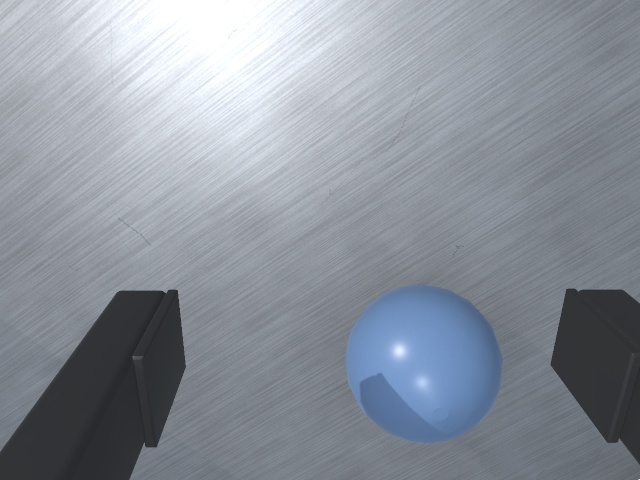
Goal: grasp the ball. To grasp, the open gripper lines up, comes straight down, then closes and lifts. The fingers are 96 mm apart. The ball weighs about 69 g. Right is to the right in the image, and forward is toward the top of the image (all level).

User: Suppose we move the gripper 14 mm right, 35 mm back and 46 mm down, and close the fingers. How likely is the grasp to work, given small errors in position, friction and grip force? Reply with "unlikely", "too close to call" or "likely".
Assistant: too close to call
